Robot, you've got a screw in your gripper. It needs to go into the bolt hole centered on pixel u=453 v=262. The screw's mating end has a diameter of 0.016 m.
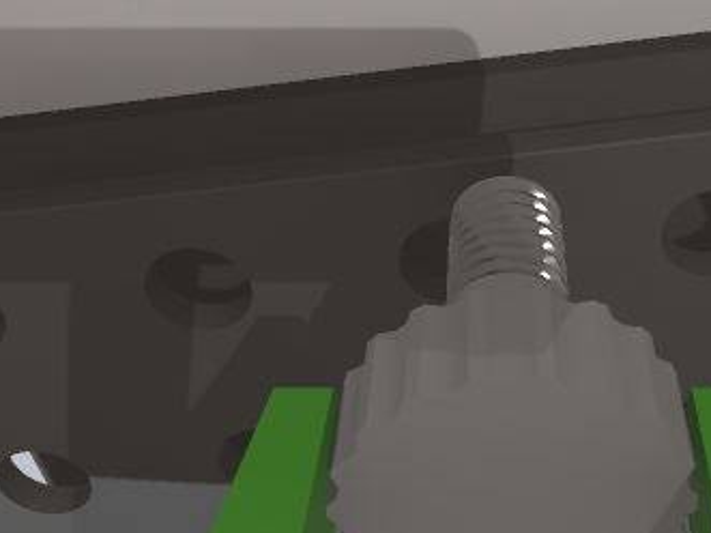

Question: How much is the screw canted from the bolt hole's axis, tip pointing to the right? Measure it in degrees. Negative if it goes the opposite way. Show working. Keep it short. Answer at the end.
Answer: Tip at (505, 217)
30 mm back along its center line: (510, 385)
If it were straight, that would be at (503, 383)
The difference has a component of 6.7 px to the right
At about 8.59 px/mm, that's 6.7 / 8.59 = 0.8 mm
Its tail end leans asin(0.8 / 30) = 2° that way, so its tip points to the left
=> -2
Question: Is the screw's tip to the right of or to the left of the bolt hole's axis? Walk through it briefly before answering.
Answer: Tip at (505, 217), bolt hole at (453, 262)
Gap along the axis ≈ 8.4 mm
Pushed straight in, it lands at (505, 181)
Its miss has a component of 48.7 px to the right
Scale that way ≈ 6.51 px/mm
Offset = 48.7 / 6.51 = 7.5 mm
=> Right
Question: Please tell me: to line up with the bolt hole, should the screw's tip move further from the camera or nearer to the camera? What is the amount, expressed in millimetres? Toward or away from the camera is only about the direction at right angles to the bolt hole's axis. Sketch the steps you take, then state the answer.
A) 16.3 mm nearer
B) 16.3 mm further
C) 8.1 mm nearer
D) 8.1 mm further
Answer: Tip at (505, 217), bolt hole at (453, 262)
Gap along the axis ≈ 8.4 mm
Pushed straight in, it lands at (505, 181)
Its miss has a component of 83.4 px nearer to the camera
Scale that way ≈ 5.11 px/mm
Offset = 83.4 / 5.11 = 16.3 mm
=> B
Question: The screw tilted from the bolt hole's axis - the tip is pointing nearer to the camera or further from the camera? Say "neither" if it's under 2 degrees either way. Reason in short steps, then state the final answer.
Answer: Tip at (505, 217)
30 mm back along its center line: (510, 385)
If it were straight, that would be at (503, 383)
The difference has a component of 1.5 px further from the camera
At about 6.09 px/mm, that's 1.5 / 6.09 = 0.2 mm
Its tail end leans asin(0.2 / 30) = 0° that way
=> neither
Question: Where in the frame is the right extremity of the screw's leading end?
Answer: (555, 218)
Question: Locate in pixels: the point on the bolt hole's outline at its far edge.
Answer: (451, 303)
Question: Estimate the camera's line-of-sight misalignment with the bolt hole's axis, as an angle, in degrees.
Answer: 42 degrees
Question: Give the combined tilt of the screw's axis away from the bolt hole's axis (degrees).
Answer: 2 degrees
